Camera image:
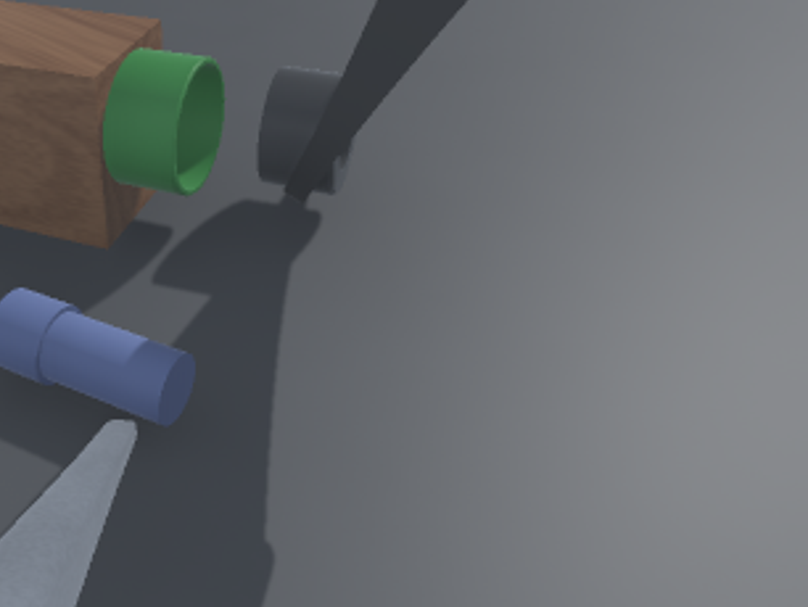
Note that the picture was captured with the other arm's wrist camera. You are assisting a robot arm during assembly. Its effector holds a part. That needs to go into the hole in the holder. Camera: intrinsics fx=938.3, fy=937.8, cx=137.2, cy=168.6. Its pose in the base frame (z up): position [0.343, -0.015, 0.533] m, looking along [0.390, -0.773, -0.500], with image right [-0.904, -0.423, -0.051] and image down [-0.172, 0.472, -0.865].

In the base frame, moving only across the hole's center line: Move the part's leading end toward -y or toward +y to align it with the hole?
+y
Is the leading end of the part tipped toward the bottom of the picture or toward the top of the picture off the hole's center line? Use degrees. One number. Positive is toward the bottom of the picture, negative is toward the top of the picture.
0
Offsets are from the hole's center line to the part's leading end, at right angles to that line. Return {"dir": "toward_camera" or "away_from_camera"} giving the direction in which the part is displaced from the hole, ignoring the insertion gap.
{"dir": "away_from_camera"}
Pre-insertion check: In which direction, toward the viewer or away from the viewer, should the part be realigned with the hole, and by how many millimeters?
Toward the viewer, 15.0 mm
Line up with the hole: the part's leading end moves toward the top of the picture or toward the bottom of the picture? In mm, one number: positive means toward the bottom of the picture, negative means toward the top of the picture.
3.1
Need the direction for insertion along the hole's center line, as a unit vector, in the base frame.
[1.00, 0.00, 0.00]
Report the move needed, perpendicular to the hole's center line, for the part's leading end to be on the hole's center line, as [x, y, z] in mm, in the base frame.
[0.0, 14.6, 4.5]
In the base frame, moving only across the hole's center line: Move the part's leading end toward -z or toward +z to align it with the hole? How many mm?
4.5 mm +z
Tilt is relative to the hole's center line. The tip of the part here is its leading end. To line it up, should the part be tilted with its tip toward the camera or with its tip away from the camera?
Tilt it 2° with its tip away from the camera.
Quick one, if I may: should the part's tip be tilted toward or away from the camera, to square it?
Away
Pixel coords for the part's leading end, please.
(274, 124)
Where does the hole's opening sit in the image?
(201, 127)
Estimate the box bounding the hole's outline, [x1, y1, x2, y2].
[175, 63, 223, 190]
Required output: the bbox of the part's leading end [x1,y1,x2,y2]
[257, 65, 290, 182]
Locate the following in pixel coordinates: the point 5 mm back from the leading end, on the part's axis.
(297, 128)
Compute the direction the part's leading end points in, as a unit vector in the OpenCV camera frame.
[-0.92, -0.18, 0.35]
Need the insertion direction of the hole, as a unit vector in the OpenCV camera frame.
[-0.90, -0.17, 0.39]
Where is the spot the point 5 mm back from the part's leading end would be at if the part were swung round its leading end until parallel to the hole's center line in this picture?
(296, 128)
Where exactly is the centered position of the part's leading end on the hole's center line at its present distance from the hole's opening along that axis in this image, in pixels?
(253, 136)
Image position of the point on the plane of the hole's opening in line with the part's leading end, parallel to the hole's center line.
(225, 116)
